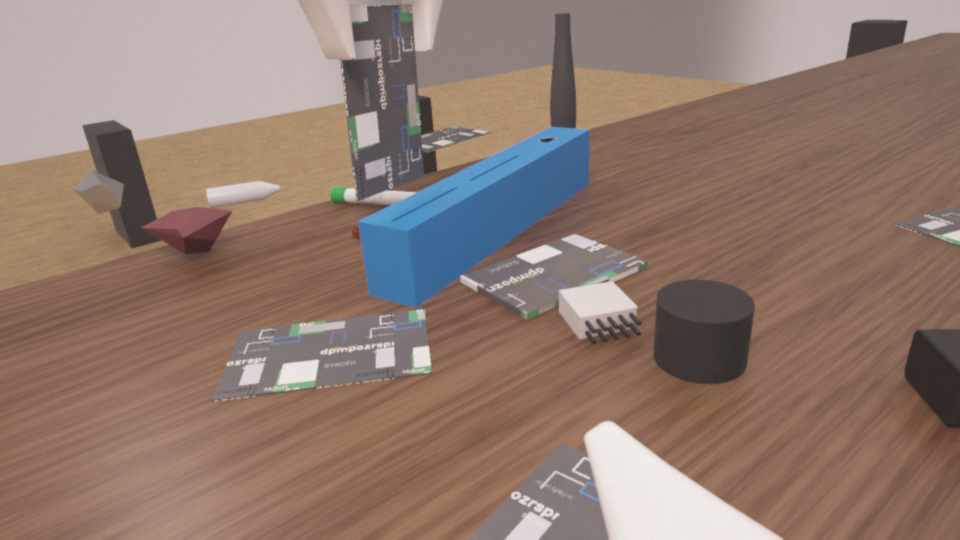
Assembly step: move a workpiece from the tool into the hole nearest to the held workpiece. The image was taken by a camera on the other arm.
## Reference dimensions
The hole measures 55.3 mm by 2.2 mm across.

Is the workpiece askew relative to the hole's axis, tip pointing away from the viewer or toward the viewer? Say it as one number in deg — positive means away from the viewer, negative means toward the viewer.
-3
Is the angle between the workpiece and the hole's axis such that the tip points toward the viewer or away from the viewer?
toward
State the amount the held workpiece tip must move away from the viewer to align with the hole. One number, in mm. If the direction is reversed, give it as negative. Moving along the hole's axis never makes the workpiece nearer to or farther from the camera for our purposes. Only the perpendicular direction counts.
-2.9
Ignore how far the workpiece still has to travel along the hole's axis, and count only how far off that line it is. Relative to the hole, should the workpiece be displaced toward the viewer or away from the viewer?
Toward the viewer
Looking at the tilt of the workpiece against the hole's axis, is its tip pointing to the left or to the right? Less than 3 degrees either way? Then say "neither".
neither
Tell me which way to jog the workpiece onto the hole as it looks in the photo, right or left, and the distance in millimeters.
Right, 16.5 millimeters
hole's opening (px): (426, 203)
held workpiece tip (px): (392, 188)
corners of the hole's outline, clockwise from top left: (391, 220), (455, 187), (458, 187), (394, 221)
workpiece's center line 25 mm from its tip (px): (387, 138)
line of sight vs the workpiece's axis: 76 degrees
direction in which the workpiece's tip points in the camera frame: [0.03, 0.93, 0.37]
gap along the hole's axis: 8.8 mm
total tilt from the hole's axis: 3 degrees
